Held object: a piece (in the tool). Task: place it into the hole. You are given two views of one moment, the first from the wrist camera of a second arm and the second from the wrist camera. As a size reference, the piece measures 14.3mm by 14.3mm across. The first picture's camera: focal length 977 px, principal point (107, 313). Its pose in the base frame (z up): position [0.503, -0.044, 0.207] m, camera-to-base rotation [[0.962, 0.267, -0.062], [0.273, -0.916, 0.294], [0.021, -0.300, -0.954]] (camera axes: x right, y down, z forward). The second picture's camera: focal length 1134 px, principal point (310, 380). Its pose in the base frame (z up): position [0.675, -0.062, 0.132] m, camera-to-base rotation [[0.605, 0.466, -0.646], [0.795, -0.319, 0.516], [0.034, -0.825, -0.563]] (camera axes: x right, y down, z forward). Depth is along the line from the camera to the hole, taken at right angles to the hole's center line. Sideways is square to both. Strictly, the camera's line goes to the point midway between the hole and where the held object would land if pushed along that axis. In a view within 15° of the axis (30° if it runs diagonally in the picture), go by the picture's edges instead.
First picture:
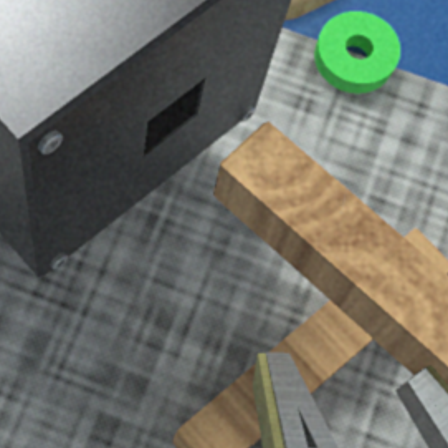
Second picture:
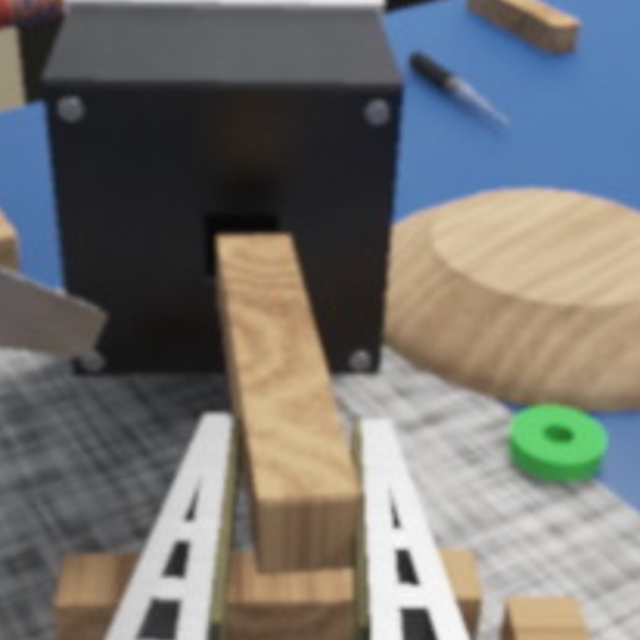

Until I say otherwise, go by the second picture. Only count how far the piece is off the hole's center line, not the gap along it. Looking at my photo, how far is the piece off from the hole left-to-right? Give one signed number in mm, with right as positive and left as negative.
+2 mm
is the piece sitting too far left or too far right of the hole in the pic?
too far right
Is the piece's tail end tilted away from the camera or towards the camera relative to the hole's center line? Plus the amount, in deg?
1 degree towards
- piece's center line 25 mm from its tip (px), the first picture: (326, 235)
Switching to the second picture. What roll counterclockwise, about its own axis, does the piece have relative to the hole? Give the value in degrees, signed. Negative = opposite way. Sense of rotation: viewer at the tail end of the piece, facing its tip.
0
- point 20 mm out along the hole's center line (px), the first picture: (235, 182)
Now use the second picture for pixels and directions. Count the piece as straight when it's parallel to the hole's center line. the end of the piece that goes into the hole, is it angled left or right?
left
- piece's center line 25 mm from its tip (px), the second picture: (265, 327)
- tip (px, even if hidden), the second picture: (252, 266)
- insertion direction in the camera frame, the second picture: [-0.06, -0.56, 0.82]
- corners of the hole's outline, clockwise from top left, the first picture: (149, 121), (204, 79), (196, 115), (144, 155)
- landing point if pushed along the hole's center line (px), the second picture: (251, 227)
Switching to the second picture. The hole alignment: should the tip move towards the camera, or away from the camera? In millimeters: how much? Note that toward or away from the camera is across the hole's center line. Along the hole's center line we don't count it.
5 mm away
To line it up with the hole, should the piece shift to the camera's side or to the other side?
the other side
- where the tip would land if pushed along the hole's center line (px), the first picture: (183, 100)
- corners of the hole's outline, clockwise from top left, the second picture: (204, 215), (277, 216), (276, 279), (205, 279)
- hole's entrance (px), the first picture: (173, 118)
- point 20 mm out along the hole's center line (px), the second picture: (242, 293)
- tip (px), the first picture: (238, 157)
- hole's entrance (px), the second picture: (241, 248)
